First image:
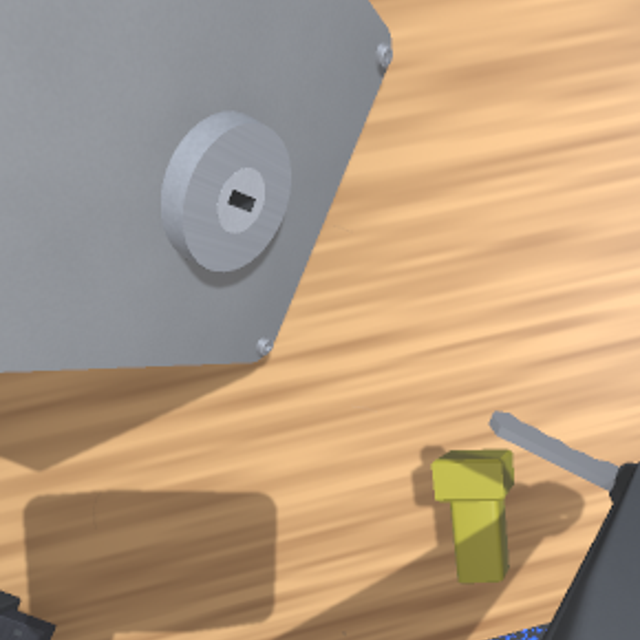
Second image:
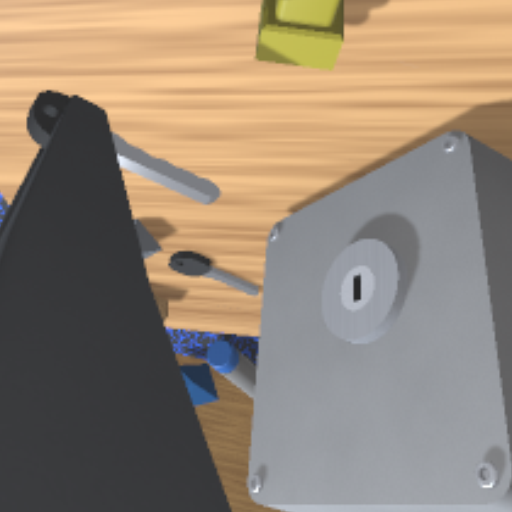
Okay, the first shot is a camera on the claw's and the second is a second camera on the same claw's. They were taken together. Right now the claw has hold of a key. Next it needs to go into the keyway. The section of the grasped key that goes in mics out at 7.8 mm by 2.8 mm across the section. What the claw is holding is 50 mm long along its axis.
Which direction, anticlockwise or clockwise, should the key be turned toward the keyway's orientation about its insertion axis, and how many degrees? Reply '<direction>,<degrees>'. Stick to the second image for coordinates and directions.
clockwise,22.0
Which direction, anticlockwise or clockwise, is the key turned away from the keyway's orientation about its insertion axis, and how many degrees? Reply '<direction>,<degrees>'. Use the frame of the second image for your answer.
anticlockwise,22.0
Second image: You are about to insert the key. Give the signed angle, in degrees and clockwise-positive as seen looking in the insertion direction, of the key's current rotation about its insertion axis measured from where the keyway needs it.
-22.0°
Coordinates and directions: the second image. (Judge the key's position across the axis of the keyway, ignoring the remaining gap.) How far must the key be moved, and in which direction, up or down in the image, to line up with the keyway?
7.2 mm down
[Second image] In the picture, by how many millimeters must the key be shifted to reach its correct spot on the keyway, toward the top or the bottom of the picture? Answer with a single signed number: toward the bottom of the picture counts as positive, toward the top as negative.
+7.2 mm
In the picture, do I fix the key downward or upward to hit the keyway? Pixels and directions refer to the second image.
Fix it downward in the picture.
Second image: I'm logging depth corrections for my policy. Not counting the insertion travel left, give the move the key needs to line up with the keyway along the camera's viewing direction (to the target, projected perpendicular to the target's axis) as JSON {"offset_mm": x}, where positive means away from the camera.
{"offset_mm": 14.9}
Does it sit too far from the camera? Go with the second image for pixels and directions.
No.
